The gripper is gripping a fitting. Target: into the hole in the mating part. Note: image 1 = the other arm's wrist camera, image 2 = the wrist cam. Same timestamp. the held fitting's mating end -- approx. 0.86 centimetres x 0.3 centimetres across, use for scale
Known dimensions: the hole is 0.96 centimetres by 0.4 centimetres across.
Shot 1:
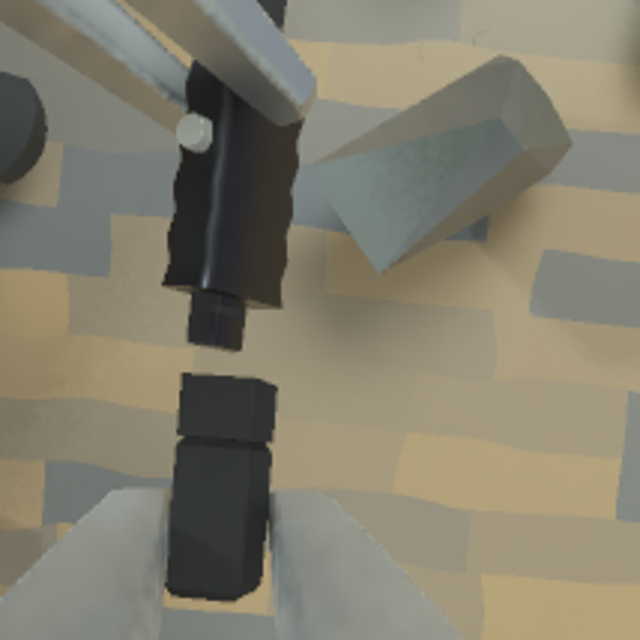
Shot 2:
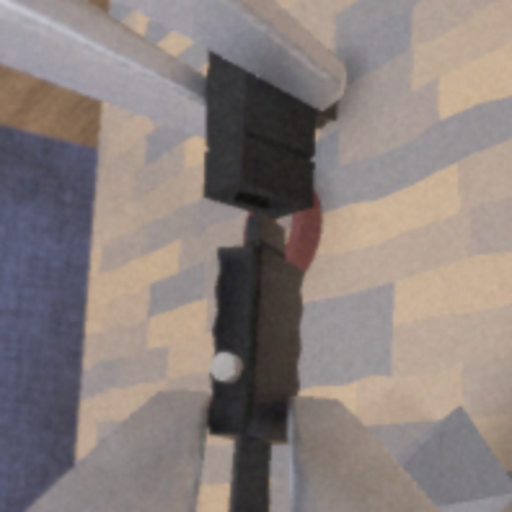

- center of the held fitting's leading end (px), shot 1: [217, 348]
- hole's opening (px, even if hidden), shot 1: [231, 380]
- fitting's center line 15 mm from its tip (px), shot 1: [233, 215]
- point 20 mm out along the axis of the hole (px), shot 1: [246, 202]
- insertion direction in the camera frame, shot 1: [-0.08, 1.00, -0.01]
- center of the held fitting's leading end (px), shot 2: [264, 221]
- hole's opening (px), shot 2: [259, 202]
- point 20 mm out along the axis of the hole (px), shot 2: [256, 341]
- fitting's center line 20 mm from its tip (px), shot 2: [257, 363]
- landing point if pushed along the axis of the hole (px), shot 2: [265, 198]
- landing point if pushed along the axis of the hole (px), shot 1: [215, 378]

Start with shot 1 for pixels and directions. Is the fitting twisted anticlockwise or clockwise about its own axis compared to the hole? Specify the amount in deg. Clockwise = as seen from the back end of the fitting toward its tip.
23° clockwise

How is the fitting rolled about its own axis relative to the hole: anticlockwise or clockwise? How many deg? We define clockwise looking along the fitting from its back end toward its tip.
23° clockwise

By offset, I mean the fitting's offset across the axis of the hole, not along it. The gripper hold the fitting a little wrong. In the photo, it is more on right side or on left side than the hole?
Left side

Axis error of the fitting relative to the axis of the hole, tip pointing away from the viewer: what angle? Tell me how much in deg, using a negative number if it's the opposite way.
1

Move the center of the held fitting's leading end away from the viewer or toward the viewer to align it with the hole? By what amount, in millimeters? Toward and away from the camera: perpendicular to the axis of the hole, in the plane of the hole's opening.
0 mm

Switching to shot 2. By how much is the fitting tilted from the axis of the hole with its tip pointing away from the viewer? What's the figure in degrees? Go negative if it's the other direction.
-1
